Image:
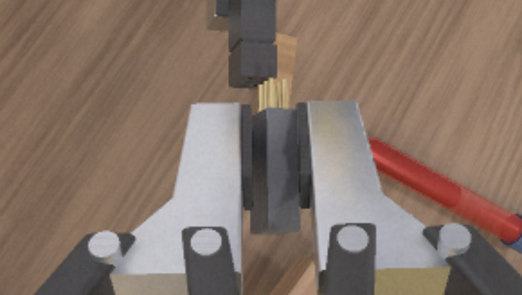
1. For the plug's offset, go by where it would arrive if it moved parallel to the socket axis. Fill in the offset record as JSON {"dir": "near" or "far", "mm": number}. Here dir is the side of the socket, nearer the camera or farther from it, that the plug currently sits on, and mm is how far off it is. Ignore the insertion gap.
{"dir": "near", "mm": 10.5}
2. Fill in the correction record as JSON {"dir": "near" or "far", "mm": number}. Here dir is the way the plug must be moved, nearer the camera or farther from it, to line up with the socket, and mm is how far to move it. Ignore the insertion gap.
{"dir": "far", "mm": 10.5}
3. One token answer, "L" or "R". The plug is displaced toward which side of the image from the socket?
R
